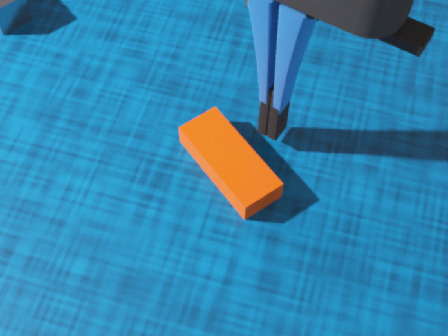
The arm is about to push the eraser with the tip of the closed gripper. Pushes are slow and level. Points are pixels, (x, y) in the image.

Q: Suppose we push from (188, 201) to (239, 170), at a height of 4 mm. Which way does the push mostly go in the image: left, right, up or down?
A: right

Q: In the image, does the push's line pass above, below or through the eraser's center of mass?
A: Below it

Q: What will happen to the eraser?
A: It slides, and turns counterclockwise by about 30° (seen from above).
